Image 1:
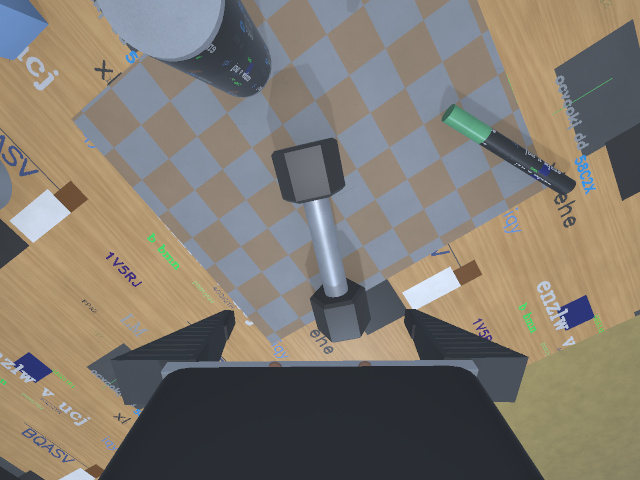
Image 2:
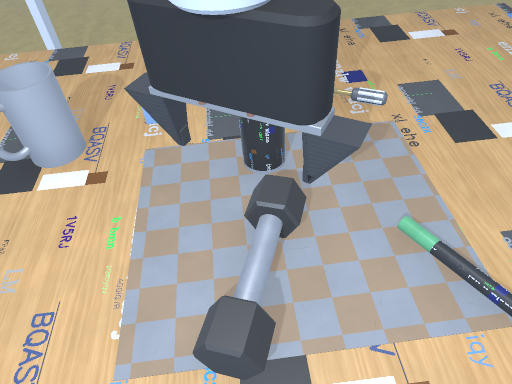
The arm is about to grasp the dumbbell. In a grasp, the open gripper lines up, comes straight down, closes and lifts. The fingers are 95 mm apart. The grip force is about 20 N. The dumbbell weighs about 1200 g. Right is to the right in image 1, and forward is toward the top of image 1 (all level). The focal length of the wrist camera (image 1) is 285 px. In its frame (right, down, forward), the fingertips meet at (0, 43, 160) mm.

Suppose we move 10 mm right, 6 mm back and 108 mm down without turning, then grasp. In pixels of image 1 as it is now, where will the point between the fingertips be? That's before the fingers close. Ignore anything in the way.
(329, 252)

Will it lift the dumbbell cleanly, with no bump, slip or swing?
No.

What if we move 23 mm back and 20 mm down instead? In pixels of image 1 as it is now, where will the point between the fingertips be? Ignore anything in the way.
(319, 327)

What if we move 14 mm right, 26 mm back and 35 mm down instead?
(339, 317)

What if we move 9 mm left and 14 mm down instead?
(304, 302)

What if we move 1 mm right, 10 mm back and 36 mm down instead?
(321, 298)

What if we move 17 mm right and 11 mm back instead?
(348, 333)

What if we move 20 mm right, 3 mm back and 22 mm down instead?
(350, 299)

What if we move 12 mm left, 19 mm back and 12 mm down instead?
(300, 330)

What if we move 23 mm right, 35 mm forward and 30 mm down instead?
(356, 240)
